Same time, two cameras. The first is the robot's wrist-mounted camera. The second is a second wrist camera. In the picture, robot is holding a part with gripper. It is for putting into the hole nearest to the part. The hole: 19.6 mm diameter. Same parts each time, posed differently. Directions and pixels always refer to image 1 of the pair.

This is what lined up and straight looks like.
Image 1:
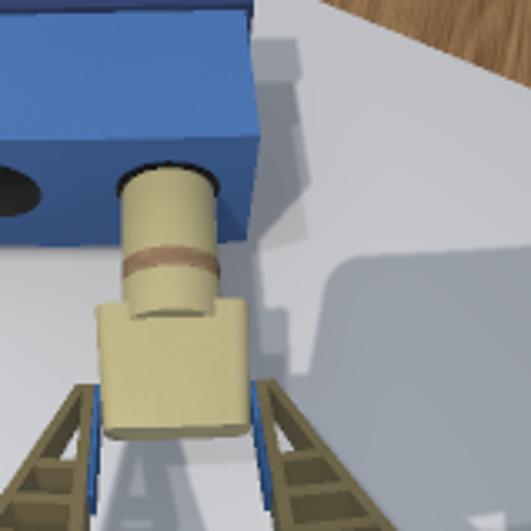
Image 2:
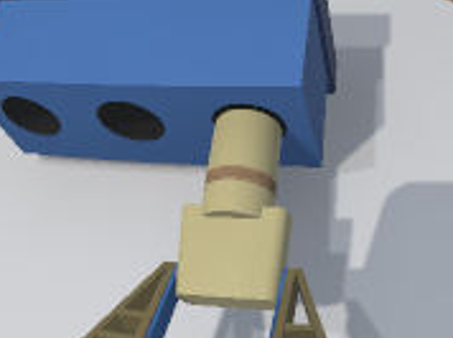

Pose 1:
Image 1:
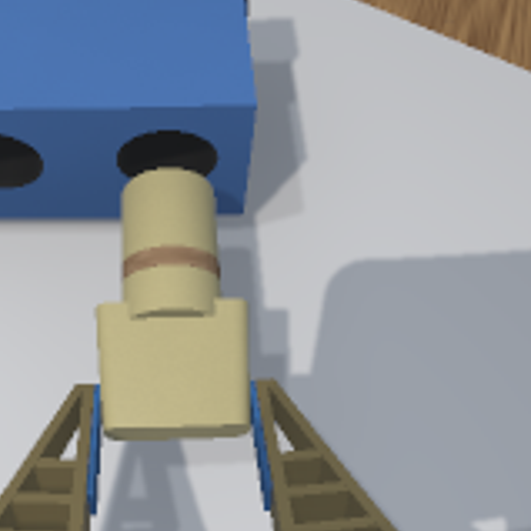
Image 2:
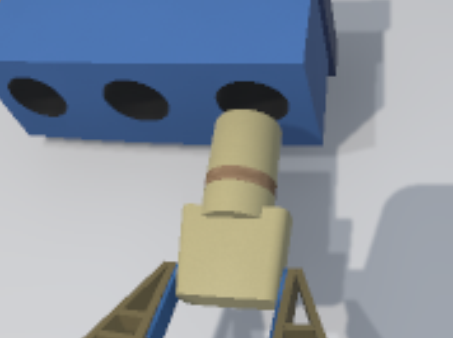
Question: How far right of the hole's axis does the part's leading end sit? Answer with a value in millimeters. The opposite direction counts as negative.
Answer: 0.0
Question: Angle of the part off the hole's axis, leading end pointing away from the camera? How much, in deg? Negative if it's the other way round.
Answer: 0
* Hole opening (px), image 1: x=167, y=160

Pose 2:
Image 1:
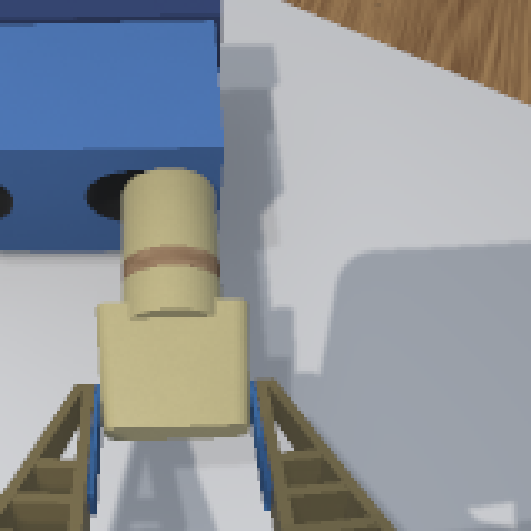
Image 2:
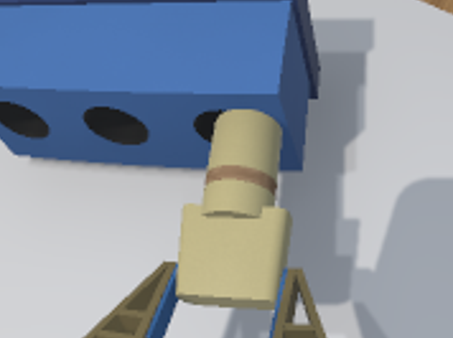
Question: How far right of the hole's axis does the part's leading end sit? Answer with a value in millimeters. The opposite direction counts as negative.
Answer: 6.1
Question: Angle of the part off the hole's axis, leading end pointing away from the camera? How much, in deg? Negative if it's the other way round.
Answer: 0
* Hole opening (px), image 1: x=136, y=198

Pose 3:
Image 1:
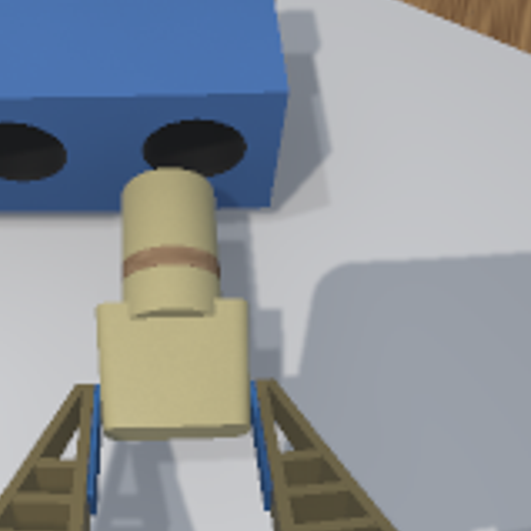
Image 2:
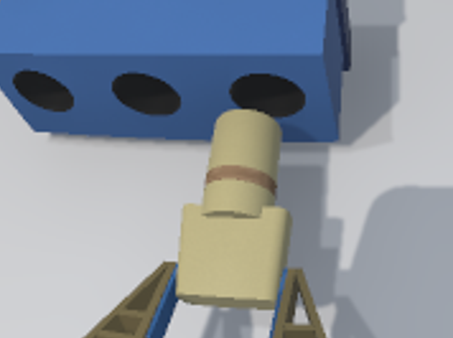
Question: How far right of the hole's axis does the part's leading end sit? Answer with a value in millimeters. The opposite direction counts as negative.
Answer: -5.2
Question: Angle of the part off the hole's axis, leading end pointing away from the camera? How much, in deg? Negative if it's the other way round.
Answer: 0
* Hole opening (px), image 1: x=194, y=150

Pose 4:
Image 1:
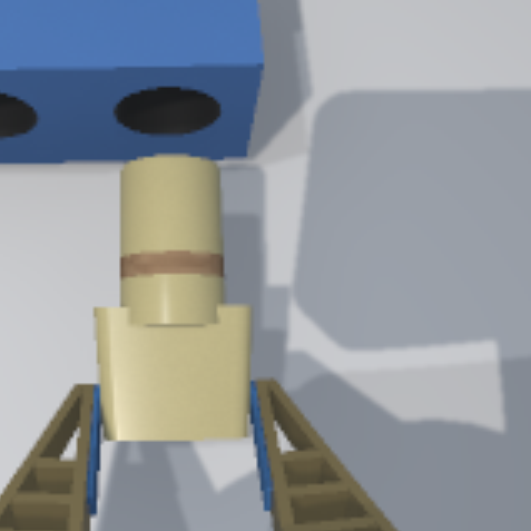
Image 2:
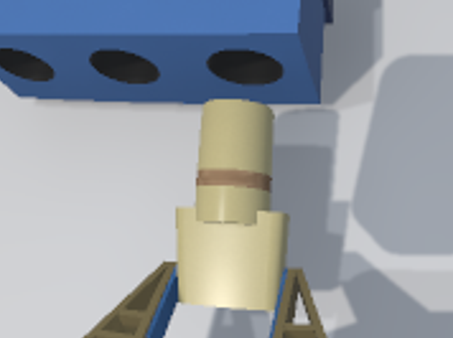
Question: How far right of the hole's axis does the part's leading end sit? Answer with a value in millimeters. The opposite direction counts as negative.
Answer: 0.2
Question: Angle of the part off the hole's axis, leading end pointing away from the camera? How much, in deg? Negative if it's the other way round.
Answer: -8
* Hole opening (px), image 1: x=167, y=112

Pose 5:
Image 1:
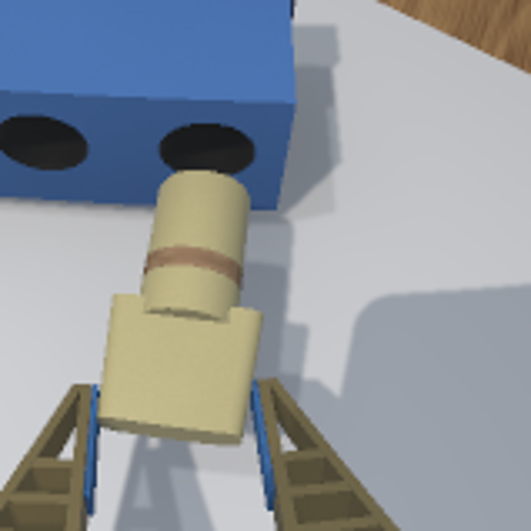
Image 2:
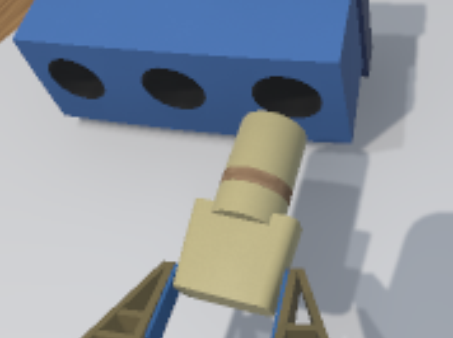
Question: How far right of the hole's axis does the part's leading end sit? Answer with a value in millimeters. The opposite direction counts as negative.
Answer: -0.1
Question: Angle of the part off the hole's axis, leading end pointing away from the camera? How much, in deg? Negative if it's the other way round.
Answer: 0
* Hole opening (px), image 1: x=207, y=152
